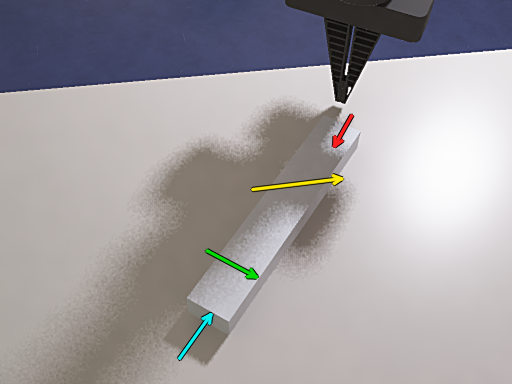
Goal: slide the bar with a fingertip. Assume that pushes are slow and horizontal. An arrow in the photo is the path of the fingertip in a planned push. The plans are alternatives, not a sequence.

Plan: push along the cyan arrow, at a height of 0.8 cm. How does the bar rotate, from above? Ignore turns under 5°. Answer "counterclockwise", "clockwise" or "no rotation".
no rotation

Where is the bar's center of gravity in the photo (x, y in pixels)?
(280, 215)

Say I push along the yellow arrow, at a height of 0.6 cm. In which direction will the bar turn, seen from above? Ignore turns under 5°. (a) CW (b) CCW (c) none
a
